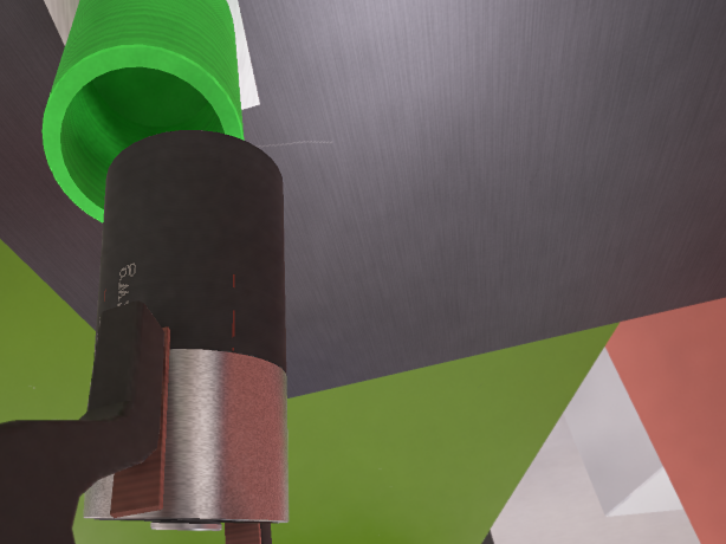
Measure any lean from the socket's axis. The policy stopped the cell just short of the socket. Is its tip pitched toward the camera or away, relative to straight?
Its tip is pitched toward the camera.

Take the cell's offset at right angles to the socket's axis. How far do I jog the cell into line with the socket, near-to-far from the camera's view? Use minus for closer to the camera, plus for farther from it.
+3.6 mm

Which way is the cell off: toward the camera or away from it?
Toward the camera, 3.6 mm.

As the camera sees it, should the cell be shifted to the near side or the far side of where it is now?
the far side

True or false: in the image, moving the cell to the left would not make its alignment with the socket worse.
True

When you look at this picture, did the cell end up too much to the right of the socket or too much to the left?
right
